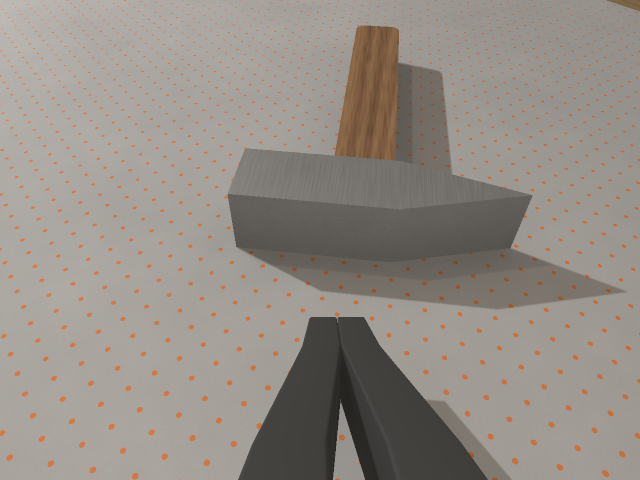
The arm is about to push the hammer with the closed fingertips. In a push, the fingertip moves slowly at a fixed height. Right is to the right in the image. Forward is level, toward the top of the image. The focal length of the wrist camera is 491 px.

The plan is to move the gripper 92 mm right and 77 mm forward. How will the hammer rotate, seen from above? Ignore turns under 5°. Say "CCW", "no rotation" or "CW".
CCW

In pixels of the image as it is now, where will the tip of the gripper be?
[535, 197]

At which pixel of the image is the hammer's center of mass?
[352, 197]
